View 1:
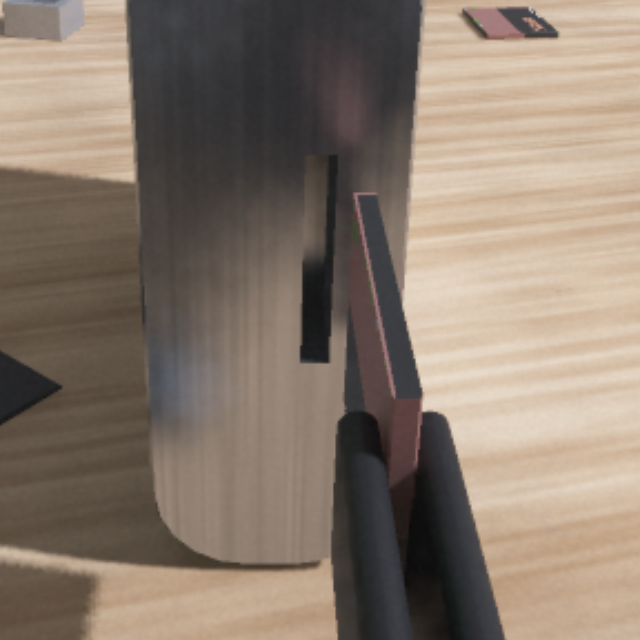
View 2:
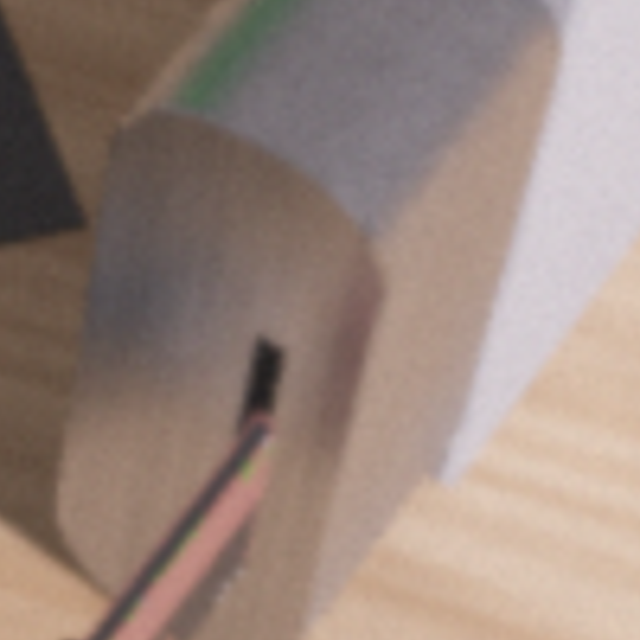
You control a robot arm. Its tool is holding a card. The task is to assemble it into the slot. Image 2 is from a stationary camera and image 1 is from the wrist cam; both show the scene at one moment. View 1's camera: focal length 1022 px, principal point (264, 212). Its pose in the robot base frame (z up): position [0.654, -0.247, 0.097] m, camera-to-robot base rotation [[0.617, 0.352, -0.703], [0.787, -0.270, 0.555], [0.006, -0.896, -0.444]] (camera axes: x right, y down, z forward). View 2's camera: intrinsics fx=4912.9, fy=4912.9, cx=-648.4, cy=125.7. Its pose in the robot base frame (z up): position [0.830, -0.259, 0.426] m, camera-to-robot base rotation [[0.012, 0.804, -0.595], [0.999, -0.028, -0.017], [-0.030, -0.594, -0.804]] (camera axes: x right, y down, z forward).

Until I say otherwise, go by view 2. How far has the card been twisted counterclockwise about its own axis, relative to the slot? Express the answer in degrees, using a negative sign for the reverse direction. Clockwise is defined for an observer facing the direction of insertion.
0
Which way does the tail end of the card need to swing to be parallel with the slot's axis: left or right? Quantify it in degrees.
0°
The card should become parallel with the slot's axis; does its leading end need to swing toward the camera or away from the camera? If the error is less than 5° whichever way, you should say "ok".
ok
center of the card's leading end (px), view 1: (358, 300)
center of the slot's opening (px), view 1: (318, 264)
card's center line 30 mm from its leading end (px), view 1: (393, 513)
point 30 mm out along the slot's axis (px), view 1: (336, 450)
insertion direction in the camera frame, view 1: [0.00, -0.44, 0.90]
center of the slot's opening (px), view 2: (255, 418)
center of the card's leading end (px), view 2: (252, 489)
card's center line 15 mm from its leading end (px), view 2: (165, 604)
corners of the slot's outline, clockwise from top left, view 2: (256, 332), (287, 350), (254, 499), (224, 482)
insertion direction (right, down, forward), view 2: [0.61, -0.65, 0.46]
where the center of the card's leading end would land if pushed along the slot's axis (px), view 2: (290, 440)
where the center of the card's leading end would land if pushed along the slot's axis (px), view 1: (353, 268)
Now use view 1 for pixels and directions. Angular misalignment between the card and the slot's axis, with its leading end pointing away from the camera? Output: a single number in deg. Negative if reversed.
0
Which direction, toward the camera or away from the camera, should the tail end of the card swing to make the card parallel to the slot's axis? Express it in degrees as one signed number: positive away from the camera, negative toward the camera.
0
